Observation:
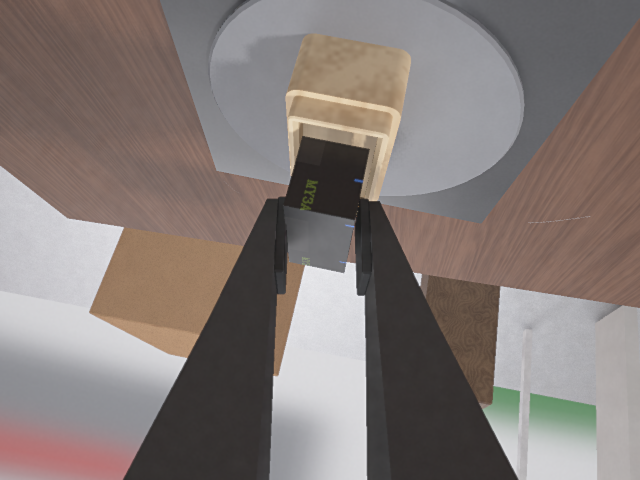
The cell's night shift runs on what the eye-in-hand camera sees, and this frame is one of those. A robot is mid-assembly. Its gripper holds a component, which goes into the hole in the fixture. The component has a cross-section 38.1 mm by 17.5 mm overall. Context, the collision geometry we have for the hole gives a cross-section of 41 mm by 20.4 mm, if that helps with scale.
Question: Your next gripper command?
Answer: It's lined up and straight, so push it straight in.
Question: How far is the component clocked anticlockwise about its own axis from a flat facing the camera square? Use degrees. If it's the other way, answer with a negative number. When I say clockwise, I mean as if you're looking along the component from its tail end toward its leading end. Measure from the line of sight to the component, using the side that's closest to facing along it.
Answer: 4
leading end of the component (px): [332, 180]
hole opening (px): [333, 174]
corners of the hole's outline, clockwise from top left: [297, 124], [377, 140], [361, 213], [300, 200]
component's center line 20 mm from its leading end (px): [318, 242]
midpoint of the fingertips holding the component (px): [322, 211]
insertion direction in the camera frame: [0.21, -0.90, 0.39]
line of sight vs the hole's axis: 59°
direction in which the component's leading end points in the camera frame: [0.21, -0.90, 0.39]
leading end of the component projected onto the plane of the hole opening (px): [333, 176]
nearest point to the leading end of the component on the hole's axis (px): [332, 178]
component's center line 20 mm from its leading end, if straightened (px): [318, 242]
